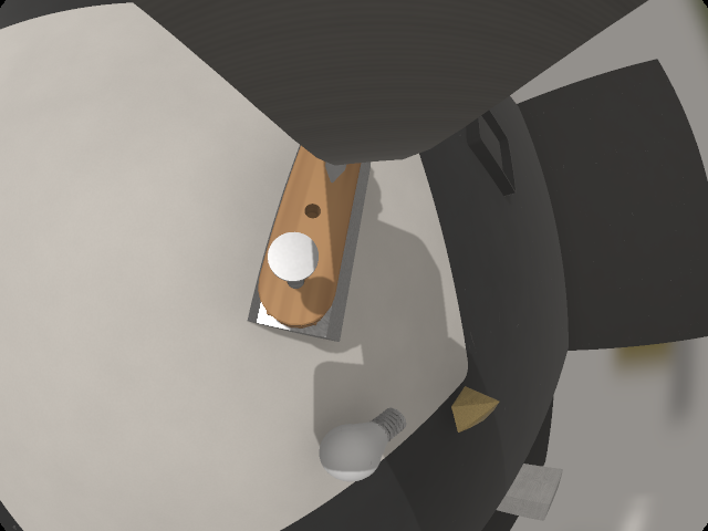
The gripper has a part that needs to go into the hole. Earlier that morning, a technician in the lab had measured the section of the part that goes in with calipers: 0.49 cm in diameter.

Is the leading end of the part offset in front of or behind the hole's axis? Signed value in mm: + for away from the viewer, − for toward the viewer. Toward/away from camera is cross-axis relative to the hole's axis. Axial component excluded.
0.7
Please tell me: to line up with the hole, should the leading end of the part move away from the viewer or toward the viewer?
Toward
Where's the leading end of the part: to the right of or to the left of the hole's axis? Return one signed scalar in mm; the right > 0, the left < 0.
4.2
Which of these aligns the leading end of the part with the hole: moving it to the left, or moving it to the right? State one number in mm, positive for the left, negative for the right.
4.2
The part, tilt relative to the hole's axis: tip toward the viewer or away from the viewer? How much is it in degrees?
Away, 2°
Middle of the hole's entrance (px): x=312, y=210
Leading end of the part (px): x=332, y=181
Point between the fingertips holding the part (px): x=359, y=112
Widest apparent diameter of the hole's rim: 16 px
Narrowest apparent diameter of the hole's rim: 14 px
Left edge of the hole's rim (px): x=304, y=209
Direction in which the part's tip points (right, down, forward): [-0.18, 0.23, 0.95]
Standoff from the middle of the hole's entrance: 16.7 mm
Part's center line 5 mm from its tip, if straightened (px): x=334, y=170
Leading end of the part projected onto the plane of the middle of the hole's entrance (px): x=326, y=210
